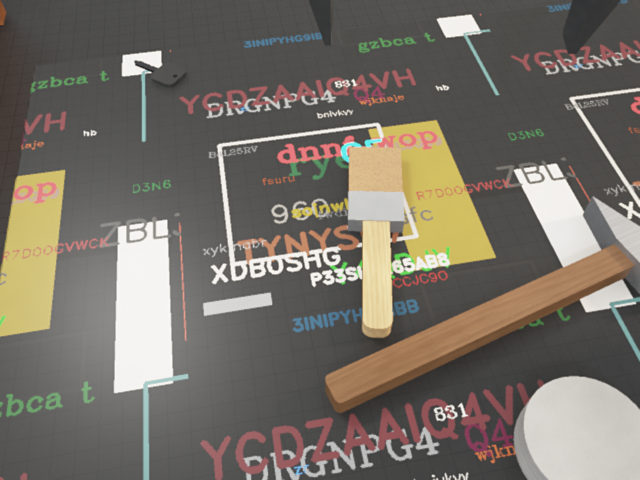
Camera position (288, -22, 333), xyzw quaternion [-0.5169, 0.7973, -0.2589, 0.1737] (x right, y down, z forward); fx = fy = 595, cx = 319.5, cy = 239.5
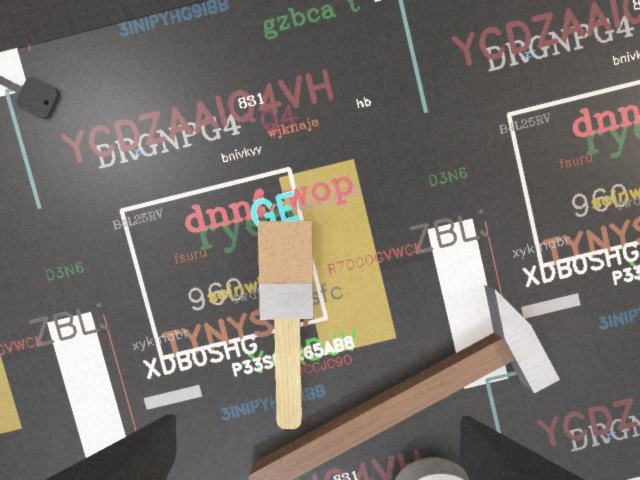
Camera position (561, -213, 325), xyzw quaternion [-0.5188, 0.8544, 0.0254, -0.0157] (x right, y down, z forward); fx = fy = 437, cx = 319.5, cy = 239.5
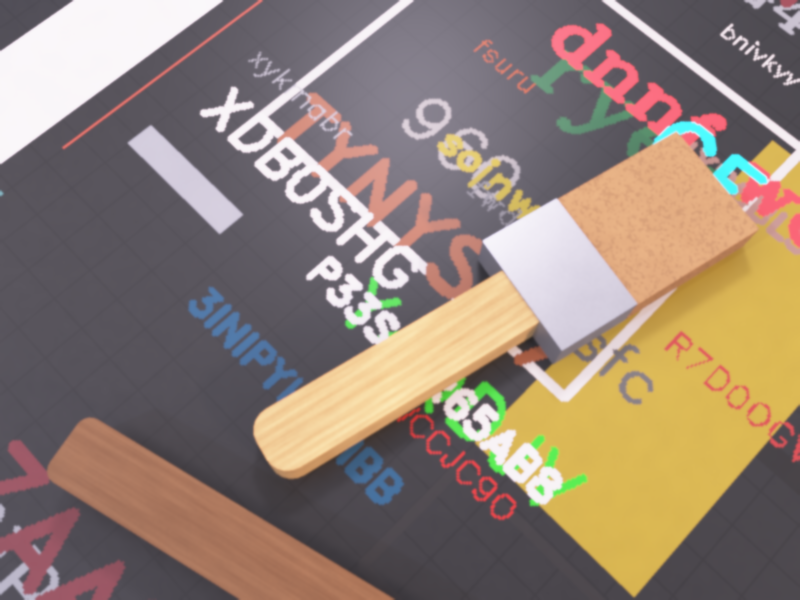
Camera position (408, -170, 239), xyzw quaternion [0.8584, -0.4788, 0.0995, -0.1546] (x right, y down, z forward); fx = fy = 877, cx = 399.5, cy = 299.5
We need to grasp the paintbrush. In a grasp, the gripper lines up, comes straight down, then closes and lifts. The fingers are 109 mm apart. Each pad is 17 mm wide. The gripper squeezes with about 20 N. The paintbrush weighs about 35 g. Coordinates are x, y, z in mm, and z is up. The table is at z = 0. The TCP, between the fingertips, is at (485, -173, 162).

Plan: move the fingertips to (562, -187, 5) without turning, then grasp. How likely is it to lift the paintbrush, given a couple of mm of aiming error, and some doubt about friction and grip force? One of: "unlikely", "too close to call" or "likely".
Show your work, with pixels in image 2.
Open fingertips: (212, 227) and (361, 228)
Their height above the table: 5 mm
Way in: clear.
The fingers overlap it by 7 mm from their tips.
Width at the pads: 38 mm
Once gripped, the pads press on it head-on.
Weight: about 35 g
Center of mass: (287, 310), 61 mm horizontally from the middle of where it's gripped
The pads can hold that.
Answer: likely

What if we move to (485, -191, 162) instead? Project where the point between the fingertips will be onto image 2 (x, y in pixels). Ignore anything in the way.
(359, 415)

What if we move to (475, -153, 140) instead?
(289, 451)
